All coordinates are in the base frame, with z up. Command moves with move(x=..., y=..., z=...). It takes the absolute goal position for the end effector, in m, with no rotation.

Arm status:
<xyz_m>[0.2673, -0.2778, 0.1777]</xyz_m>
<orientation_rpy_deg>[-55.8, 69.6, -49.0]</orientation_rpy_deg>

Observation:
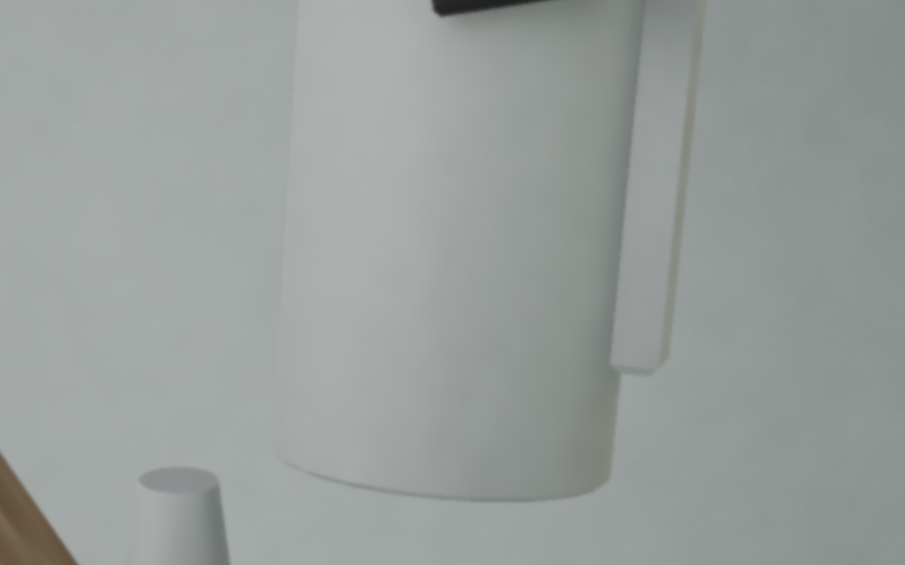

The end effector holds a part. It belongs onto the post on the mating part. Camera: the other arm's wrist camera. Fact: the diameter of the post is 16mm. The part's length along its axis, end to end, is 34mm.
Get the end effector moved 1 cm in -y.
move(x=0.2673, y=-0.2878, z=0.1777)
